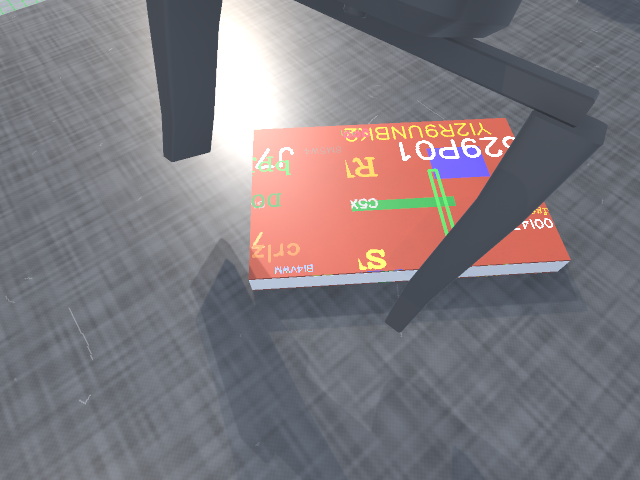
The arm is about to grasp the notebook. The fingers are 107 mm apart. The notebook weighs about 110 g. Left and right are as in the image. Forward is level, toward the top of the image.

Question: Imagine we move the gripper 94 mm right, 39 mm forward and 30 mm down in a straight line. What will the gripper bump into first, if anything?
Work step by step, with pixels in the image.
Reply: Path of the gripper's tip: [282, 222] to [476, 191]
Height above the table: 33 mm to 3 mm
After 58 mm, a finger hits the notebook at [521, 262].
Answer: The notebook
